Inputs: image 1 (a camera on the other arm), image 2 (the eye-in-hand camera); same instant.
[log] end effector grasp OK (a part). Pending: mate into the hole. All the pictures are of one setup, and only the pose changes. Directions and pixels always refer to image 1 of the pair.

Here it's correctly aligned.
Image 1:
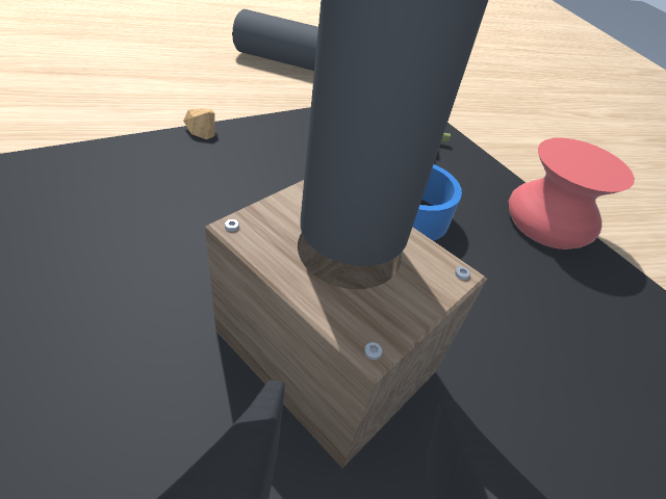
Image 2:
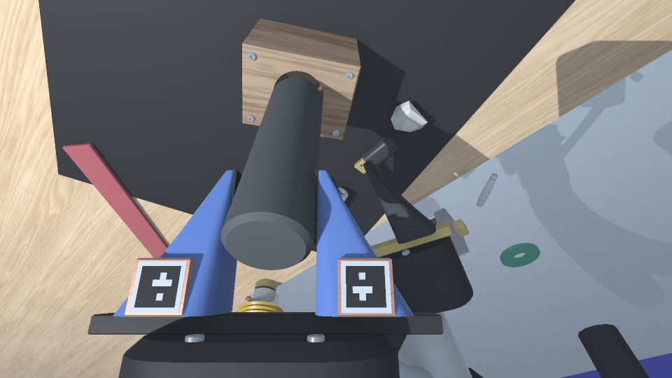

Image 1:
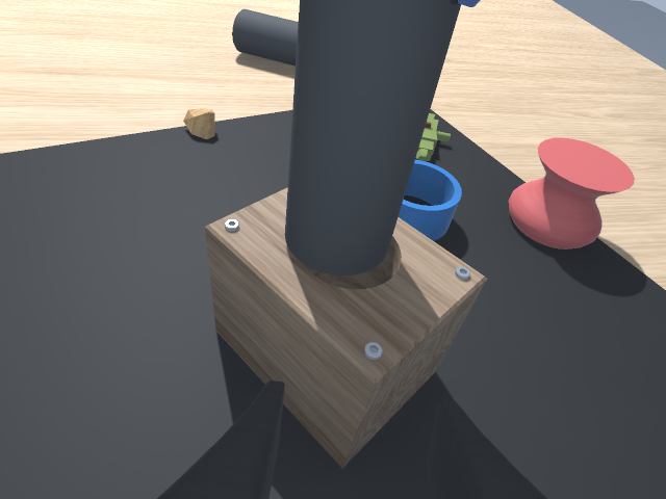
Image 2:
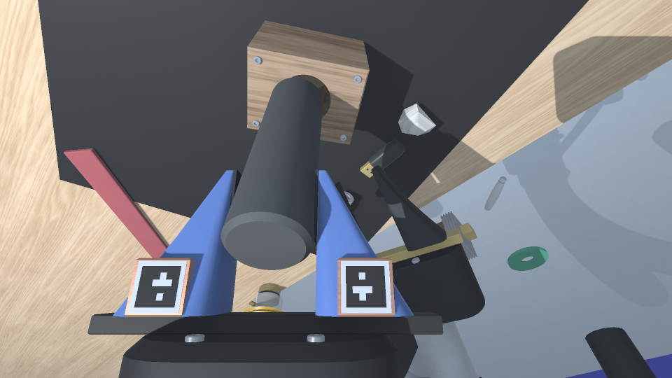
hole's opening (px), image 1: (349, 248)
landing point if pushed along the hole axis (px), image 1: (336, 242)

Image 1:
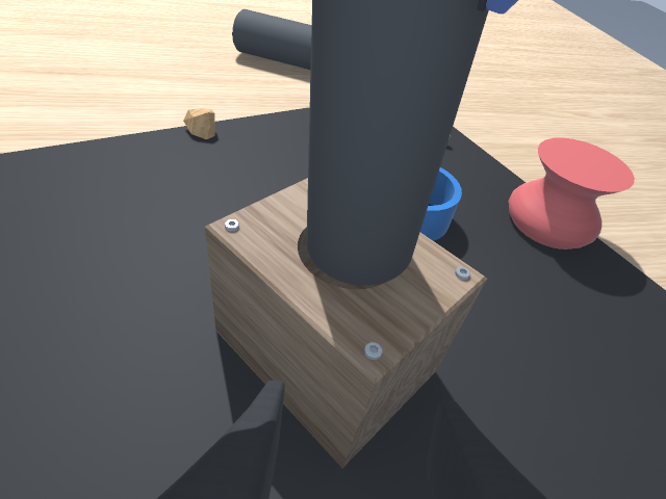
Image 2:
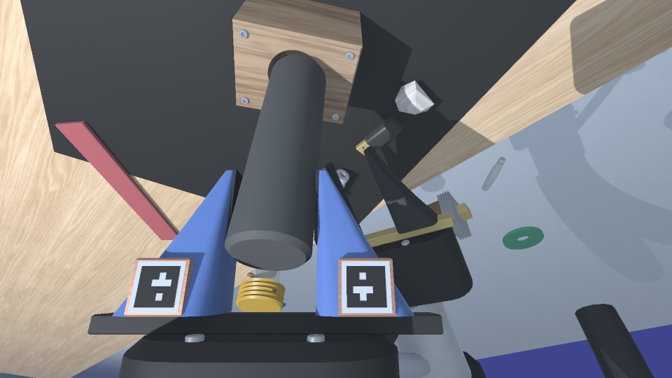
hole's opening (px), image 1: (349, 248)
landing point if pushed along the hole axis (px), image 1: (358, 252)

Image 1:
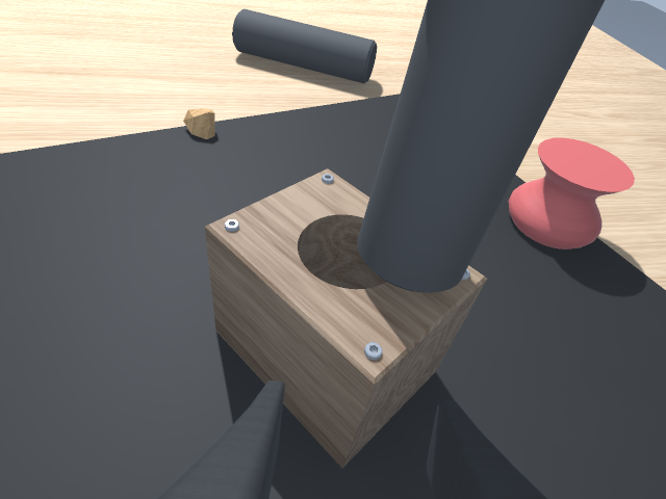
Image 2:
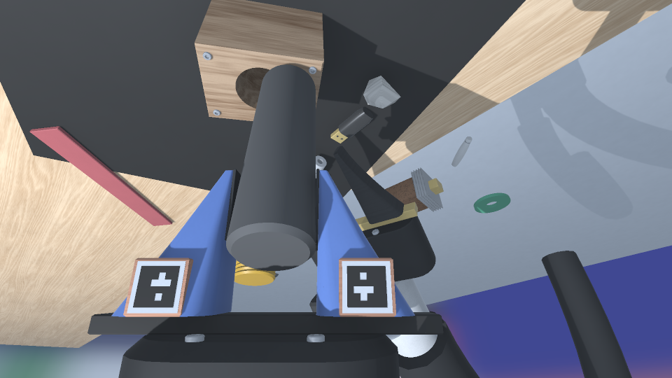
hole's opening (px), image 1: (349, 248)
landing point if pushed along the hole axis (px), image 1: (405, 268)
